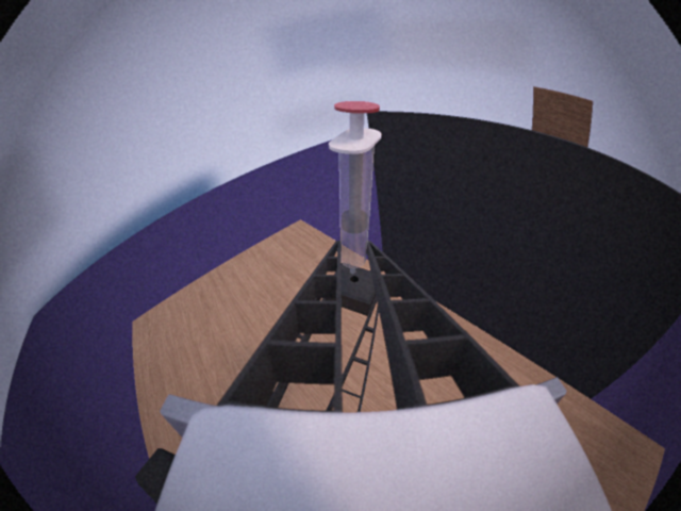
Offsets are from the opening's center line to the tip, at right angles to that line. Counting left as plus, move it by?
-1 mm

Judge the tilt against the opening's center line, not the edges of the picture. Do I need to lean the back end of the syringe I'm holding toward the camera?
No.

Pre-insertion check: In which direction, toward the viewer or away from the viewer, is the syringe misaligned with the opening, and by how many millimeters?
Toward the viewer, 2 mm

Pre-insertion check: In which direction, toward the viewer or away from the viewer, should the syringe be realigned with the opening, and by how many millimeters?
Away from the viewer, 2 mm
